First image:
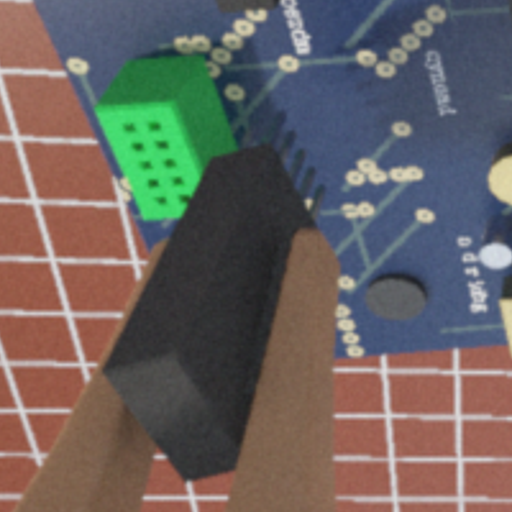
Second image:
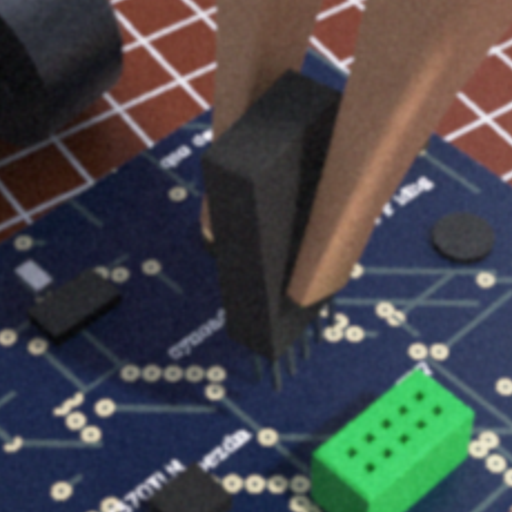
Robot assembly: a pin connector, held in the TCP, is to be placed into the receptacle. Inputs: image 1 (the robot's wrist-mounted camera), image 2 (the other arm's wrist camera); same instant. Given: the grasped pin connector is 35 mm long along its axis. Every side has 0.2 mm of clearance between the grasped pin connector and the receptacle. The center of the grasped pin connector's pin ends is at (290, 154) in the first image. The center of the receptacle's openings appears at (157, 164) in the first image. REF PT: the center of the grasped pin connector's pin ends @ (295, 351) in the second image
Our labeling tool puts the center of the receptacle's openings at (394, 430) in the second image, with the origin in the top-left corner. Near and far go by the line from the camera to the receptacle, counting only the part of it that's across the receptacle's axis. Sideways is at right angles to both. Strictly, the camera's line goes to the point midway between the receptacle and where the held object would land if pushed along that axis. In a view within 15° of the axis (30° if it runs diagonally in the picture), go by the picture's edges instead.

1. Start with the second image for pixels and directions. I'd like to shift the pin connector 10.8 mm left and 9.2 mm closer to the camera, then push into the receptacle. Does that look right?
No. That move goes the wrong way. Tilt the pin connector's rear end 4° right, pivoting on its tip. Roll it 10° clockwise, as seen from its rear end. Shift the pin connector 10.8 mm right and 9.2 mm closer to the camera. Then slide it straight in.
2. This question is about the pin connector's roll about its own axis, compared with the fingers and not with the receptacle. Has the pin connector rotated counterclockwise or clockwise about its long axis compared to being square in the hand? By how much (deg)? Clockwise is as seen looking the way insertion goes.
counterclockwise, 10°
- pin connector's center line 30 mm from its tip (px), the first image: (199, 377)
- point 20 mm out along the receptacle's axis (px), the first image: (72, 311)
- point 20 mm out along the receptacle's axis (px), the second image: (405, 308)
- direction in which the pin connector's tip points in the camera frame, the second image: [0.05, 0.67, 0.74]
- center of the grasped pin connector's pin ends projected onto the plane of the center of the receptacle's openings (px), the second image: (295, 354)
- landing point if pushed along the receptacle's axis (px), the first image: (292, 151)
